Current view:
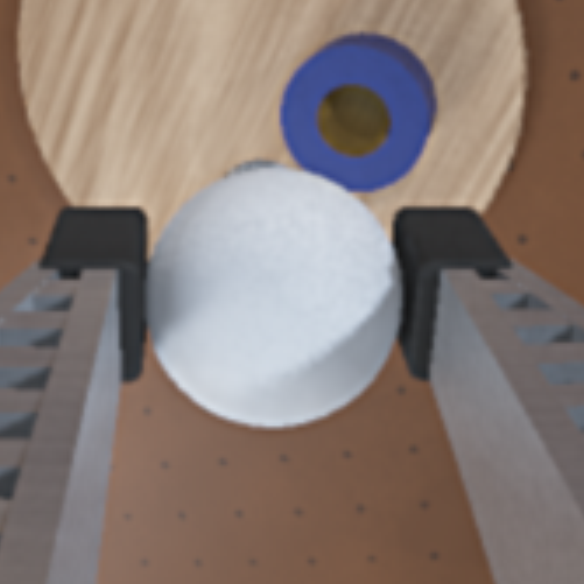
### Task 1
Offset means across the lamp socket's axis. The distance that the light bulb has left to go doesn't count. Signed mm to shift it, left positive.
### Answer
-5 mm
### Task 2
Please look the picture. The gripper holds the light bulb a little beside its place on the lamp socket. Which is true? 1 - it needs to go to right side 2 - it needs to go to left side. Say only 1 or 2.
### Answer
1
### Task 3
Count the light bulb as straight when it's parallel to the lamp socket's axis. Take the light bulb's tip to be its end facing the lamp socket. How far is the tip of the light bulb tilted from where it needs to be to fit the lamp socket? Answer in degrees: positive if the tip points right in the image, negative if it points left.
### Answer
-18°
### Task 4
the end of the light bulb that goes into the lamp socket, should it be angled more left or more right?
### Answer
right
